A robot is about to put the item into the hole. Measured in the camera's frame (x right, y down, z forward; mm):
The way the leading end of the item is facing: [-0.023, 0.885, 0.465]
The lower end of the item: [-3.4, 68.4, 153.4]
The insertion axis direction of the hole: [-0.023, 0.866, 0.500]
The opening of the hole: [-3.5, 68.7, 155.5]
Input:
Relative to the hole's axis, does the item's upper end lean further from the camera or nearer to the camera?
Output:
further
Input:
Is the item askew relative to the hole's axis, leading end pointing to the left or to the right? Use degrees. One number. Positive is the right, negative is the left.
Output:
0
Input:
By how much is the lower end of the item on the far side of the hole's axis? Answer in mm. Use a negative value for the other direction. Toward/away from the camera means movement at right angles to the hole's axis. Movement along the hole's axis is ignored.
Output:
-1.7
